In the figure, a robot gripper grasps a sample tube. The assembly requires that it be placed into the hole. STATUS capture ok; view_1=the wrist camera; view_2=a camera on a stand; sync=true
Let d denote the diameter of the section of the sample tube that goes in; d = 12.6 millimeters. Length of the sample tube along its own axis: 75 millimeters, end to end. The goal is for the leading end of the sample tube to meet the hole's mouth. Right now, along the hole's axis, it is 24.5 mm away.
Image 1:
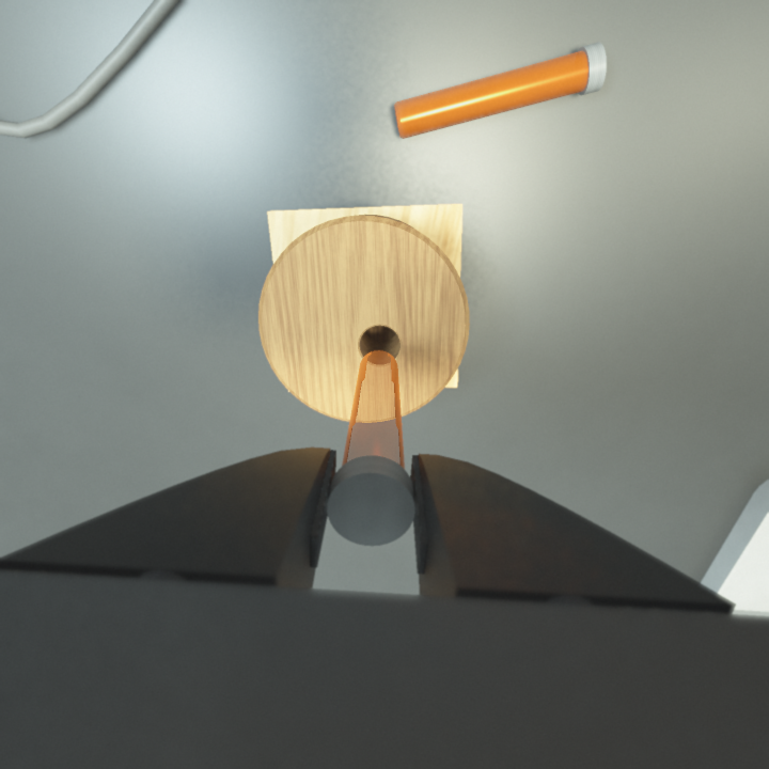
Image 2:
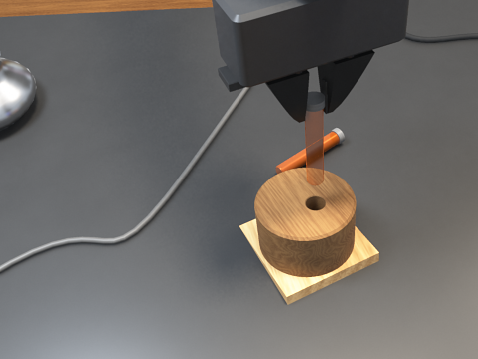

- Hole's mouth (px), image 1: (379, 345)
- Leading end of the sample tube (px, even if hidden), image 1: (378, 368)
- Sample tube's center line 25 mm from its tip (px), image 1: (377, 397)
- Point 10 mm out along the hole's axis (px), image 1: (379, 353)
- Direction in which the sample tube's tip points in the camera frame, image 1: [0.02, -0.36, 0.93]
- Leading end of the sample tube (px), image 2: (315, 180)
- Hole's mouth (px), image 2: (315, 202)
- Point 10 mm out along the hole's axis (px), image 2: (315, 193)
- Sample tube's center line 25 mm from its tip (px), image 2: (314, 155)
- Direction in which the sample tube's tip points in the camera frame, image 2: [0.11, 0.72, 0.68]
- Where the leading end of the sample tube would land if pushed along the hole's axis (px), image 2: (315, 203)
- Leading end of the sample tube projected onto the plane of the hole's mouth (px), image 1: (380, 346)
